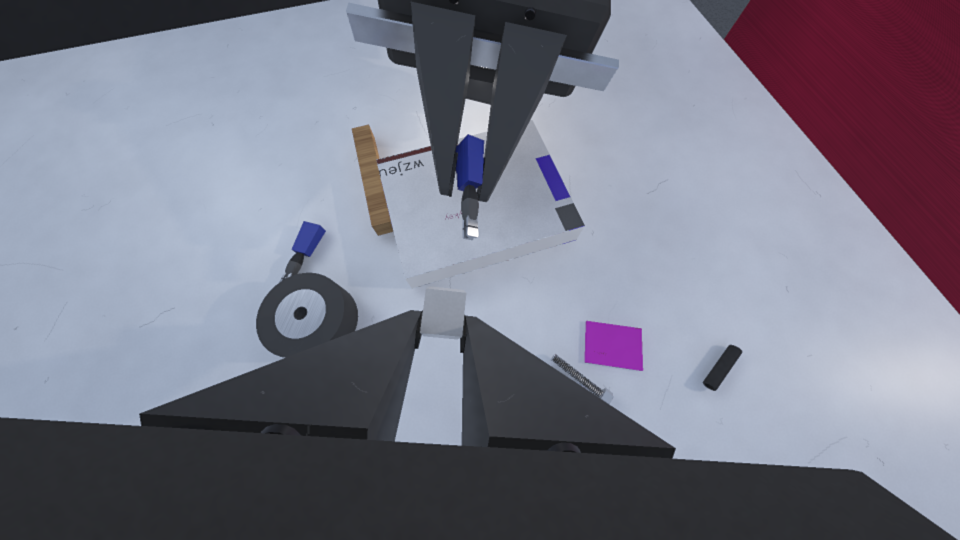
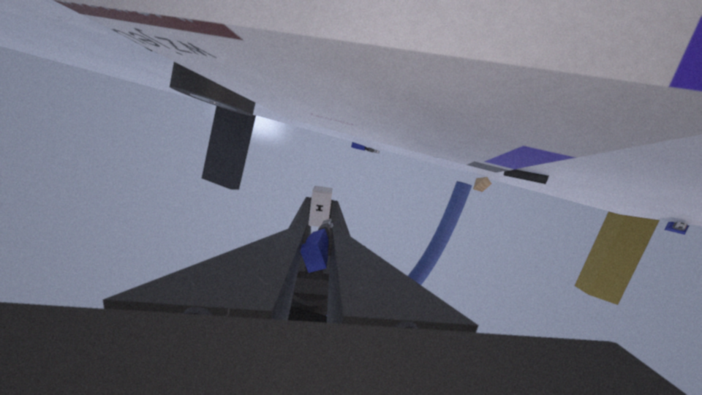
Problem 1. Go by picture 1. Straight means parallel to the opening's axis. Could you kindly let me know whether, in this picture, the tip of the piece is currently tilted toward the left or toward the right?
The tip is tilted toward the right.
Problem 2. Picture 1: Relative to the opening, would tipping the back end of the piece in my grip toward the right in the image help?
Yes
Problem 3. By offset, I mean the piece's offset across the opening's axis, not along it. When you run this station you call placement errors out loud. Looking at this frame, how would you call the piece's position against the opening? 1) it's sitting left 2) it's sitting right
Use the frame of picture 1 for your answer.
2
